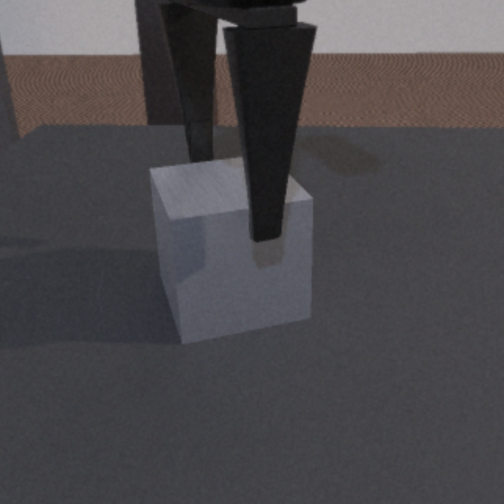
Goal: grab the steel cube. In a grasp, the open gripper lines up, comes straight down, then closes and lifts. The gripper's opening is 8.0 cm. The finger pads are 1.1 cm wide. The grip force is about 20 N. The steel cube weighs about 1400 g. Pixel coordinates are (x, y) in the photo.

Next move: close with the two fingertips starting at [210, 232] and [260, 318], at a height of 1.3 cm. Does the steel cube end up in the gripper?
Yes.
